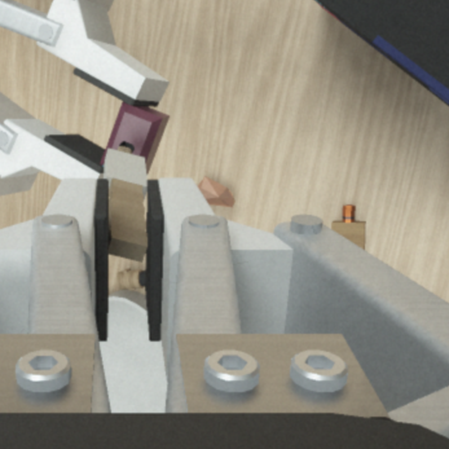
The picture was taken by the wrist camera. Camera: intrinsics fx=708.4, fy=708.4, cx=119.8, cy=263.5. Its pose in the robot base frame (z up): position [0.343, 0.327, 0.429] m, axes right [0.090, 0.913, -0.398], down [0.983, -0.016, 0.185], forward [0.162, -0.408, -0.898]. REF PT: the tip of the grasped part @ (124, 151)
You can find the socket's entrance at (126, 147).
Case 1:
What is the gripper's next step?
Tilt the grasped part's tail end 12.9° left and 9.5° up in the image, pivoting on its leading end. Twist it 4.2° clockwise, as seen from its tail end. Move the grasped part 2 mm left. Then push it straight in.
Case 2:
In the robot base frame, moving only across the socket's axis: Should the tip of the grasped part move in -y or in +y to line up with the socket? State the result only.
-y
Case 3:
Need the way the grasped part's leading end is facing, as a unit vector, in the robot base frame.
[-0.25, -0.37, -0.89]
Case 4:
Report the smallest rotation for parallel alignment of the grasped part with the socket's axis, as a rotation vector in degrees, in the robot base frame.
[12, -11, 1]
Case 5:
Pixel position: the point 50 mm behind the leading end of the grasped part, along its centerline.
(126, 214)
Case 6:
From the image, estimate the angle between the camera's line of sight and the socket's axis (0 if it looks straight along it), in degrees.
13.4°
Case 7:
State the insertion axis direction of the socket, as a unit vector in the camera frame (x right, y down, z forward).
[0.22, -0.24, 0.94]
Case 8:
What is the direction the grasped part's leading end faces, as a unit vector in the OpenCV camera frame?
[0.00, -0.41, 0.91]
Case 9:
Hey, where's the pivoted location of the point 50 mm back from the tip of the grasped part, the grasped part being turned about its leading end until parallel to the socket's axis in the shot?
(71, 174)
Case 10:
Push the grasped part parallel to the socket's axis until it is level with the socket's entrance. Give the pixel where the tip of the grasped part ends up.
(132, 147)
